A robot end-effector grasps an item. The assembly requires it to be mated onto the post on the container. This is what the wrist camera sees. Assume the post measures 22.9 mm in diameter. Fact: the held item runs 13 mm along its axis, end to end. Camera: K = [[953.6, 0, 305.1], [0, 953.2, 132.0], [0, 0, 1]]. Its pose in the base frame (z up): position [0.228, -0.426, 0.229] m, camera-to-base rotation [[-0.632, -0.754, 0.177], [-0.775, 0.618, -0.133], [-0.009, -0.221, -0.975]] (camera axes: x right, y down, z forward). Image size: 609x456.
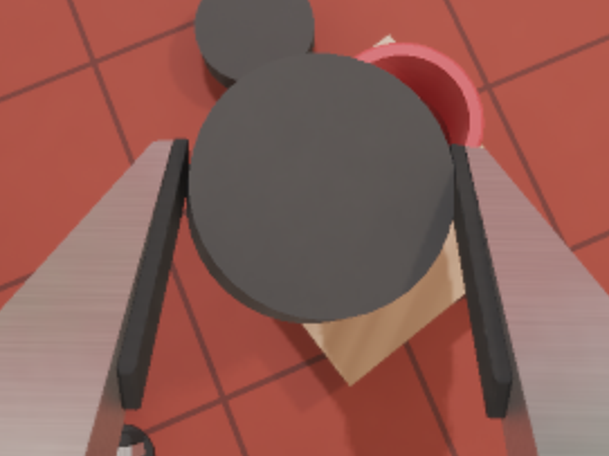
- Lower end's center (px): [307, 201]
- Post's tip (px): [402, 119]
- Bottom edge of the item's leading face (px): [307, 323]
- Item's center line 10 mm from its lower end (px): [320, 186]
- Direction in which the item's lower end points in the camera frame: [-0.14, 0.22, 0.96]
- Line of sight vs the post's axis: 15°

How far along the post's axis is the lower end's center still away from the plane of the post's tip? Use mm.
Unclear when looking along the axis: about 12 to 27 mm. A side view would help.
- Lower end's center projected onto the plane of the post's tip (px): [308, 220]
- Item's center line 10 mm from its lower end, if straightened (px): [306, 187]

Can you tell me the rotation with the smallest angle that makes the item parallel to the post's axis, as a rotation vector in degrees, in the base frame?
[-7, 5, 0]

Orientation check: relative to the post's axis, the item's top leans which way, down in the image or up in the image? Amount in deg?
0°

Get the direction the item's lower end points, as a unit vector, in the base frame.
[0.09, 0.12, -0.99]

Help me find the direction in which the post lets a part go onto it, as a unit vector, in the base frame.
[0.00, 0.00, -1.00]

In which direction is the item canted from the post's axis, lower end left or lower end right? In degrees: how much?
9° left

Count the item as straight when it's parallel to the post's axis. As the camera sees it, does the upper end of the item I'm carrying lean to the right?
Yes

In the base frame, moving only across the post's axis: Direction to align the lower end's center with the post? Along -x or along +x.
+x

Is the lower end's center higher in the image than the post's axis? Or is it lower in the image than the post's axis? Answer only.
Lower

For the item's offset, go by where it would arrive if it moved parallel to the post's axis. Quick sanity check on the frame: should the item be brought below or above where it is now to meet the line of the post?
Above

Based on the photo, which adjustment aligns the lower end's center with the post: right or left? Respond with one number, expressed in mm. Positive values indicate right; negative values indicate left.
13.3

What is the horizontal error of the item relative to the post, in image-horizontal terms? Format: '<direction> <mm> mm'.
left 13.3 mm
